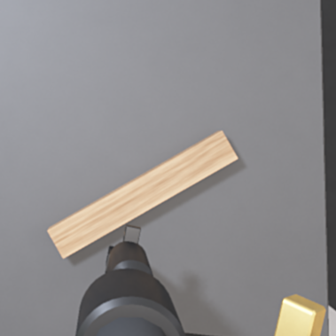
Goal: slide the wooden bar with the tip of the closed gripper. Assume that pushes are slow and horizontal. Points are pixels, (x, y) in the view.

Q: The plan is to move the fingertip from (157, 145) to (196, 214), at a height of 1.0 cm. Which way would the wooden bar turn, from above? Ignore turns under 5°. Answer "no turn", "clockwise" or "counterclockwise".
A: clockwise
